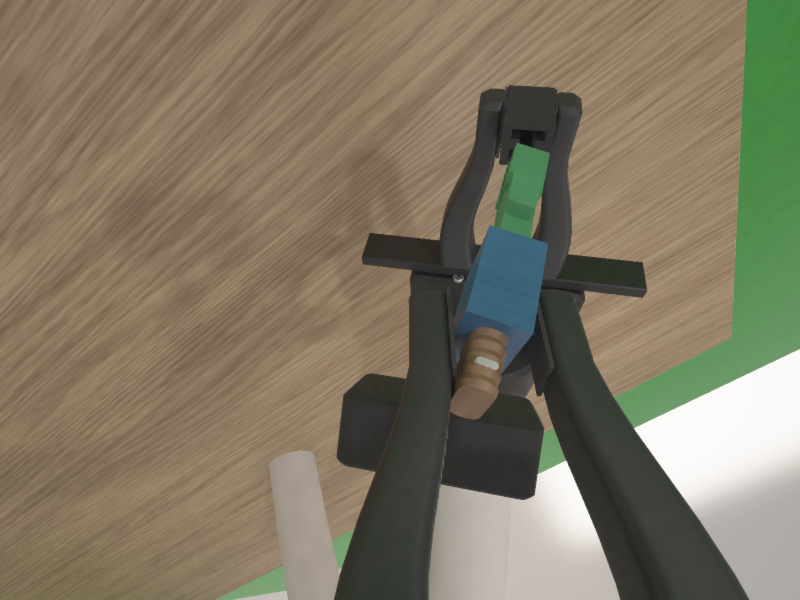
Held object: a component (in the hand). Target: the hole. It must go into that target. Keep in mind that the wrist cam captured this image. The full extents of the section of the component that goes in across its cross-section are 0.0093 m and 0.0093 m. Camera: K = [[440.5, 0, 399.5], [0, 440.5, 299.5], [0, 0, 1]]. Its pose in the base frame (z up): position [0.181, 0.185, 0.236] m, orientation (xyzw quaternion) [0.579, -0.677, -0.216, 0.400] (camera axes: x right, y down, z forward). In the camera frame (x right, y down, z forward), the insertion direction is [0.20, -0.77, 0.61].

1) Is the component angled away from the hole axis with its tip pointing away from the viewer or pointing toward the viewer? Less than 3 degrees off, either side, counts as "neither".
neither

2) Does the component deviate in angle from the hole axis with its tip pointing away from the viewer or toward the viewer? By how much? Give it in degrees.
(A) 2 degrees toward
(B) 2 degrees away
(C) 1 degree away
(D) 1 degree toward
A
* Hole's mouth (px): (526, 145)
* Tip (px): (527, 160)

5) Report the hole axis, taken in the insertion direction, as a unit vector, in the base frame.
[-0.02, -0.47, -0.88]

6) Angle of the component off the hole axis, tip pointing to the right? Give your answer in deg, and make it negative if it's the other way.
7

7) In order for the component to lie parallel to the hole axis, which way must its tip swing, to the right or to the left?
Left

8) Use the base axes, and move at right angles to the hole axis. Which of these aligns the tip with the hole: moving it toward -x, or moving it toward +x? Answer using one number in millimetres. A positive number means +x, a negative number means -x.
-2.6
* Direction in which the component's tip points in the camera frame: [0.30, -0.78, 0.55]

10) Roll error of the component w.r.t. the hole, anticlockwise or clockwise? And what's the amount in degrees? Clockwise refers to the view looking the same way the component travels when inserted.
11 degrees clockwise

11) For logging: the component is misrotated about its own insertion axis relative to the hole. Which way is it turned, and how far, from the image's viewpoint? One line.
clockwise 11 degrees
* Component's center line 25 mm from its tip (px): (513, 220)

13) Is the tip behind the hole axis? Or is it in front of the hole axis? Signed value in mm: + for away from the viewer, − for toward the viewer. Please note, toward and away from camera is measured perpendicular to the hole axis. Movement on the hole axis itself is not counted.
-2.5

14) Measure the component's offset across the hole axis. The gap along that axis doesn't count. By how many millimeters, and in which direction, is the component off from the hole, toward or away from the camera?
2.5 mm toward the camera
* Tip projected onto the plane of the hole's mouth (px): (527, 138)

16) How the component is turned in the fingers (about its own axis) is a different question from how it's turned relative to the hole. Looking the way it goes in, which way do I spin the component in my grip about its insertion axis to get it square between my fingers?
Counterclockwise
